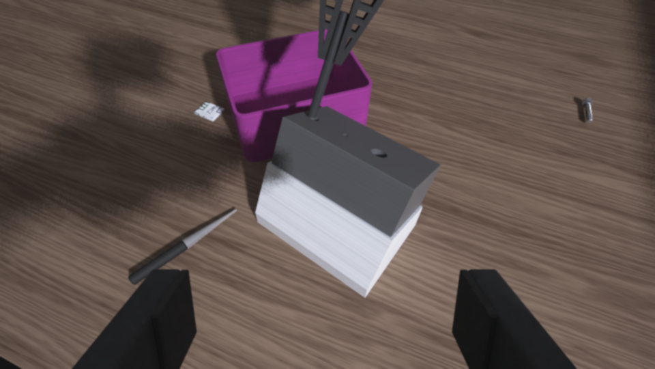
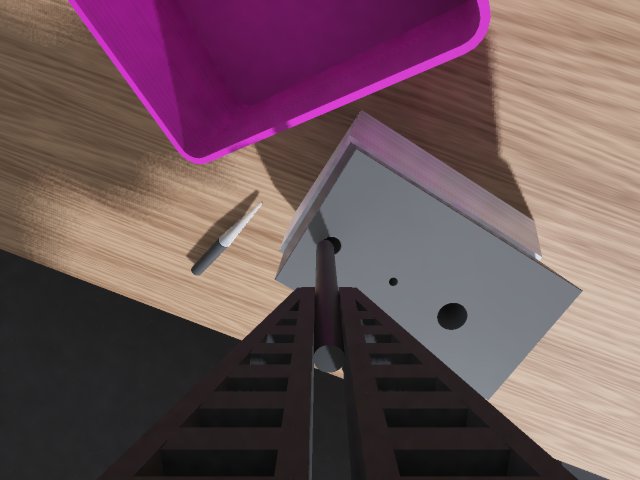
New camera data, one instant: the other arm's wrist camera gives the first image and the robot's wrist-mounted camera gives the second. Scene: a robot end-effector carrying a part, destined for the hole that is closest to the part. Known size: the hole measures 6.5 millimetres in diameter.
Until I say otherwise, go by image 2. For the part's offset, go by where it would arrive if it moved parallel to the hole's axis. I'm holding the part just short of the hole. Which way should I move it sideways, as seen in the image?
Right.
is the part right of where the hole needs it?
no
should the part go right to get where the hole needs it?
yes
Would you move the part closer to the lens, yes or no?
Yes
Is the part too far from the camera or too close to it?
Too far from the camera, by 0.6 mm.
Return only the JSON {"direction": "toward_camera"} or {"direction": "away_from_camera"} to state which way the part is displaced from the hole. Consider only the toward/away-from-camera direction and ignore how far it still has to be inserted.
{"direction": "away_from_camera"}
